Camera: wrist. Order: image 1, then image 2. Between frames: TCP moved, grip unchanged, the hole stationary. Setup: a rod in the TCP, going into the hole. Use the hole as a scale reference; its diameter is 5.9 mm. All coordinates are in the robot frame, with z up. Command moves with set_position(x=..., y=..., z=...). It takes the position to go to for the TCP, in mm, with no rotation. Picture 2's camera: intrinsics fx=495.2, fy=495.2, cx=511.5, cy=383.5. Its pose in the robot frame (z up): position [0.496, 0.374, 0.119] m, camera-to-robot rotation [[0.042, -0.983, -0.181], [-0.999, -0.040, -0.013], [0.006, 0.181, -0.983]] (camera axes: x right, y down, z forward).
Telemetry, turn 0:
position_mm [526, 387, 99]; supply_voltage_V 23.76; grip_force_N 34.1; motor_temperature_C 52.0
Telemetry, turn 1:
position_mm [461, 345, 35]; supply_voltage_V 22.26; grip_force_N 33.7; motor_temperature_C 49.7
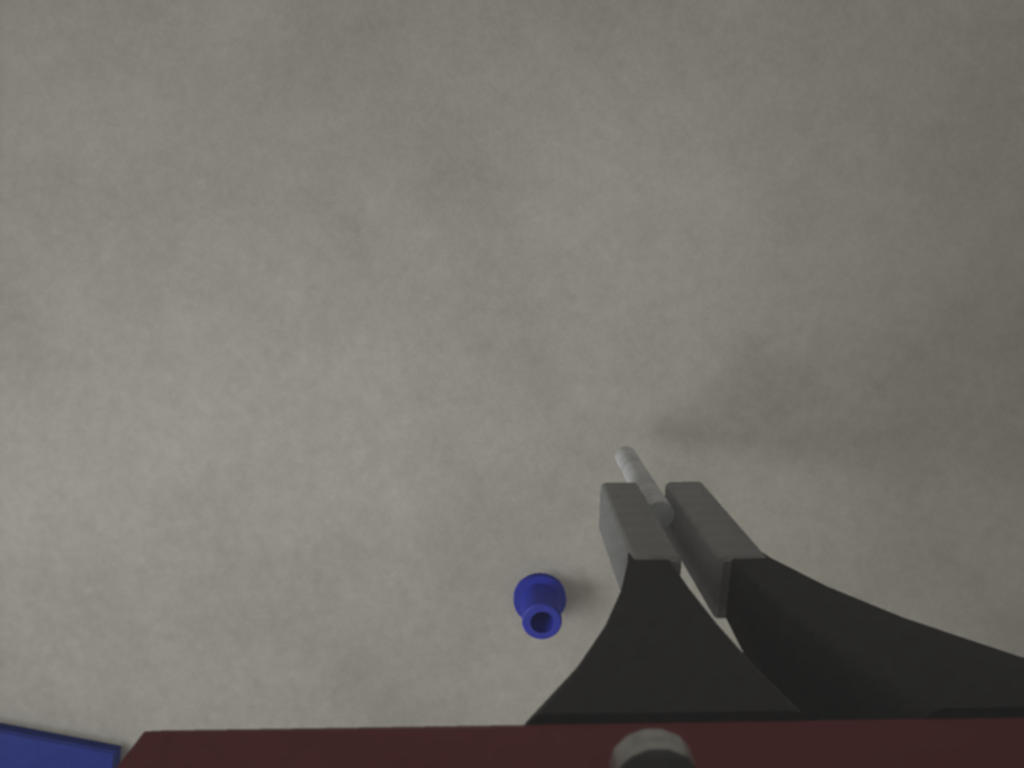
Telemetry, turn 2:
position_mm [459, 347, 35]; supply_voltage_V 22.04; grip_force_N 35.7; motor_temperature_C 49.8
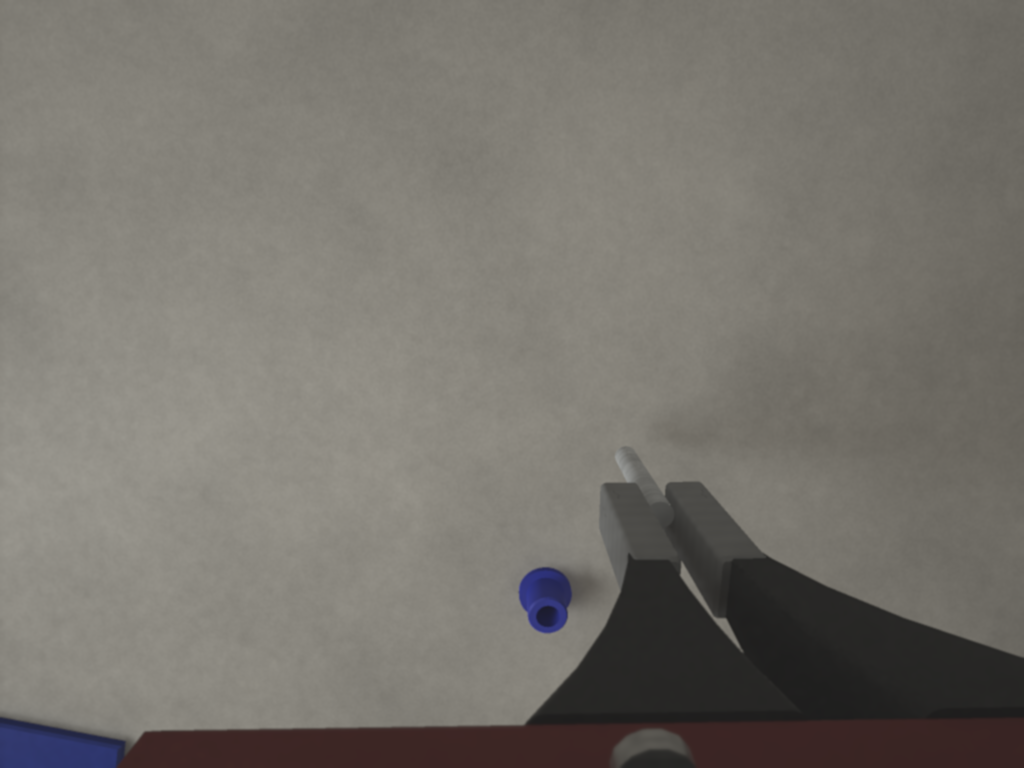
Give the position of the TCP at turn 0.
[526, 387, 99]

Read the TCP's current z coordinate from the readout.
35

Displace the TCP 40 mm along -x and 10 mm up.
set_position(x=419, y=347, z=45)

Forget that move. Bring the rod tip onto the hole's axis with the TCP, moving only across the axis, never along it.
set_position(x=417, y=363, z=35)
